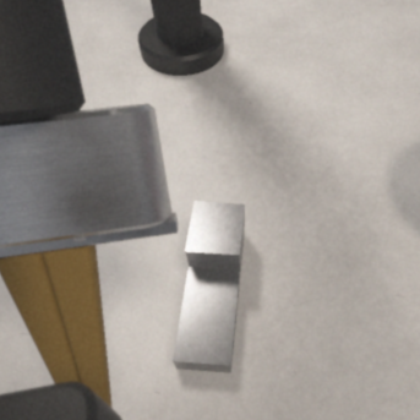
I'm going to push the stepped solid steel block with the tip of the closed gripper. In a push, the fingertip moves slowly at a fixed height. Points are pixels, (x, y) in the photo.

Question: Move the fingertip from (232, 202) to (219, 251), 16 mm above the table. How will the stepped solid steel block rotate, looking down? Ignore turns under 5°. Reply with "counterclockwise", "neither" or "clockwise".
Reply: neither
